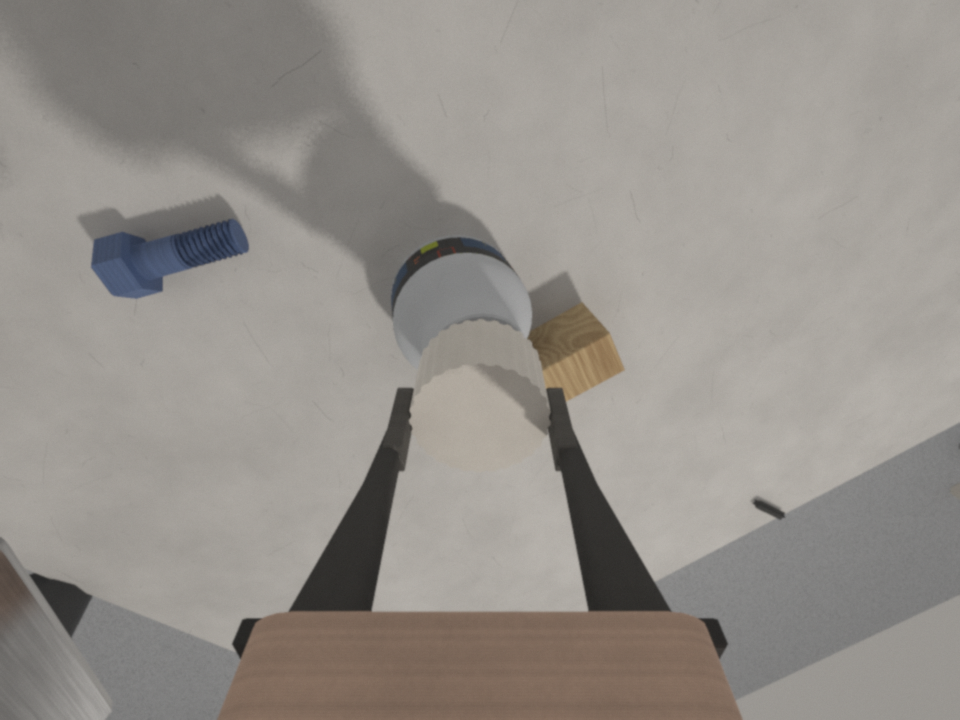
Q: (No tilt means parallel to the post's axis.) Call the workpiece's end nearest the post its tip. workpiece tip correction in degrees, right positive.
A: -11.1
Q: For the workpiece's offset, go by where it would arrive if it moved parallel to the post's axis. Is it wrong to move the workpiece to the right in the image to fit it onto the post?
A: No
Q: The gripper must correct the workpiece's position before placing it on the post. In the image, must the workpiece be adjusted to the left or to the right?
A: To the right
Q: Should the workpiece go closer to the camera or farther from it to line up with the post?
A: Farther
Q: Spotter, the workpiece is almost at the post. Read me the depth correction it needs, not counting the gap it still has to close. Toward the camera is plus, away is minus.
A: -0.8 mm
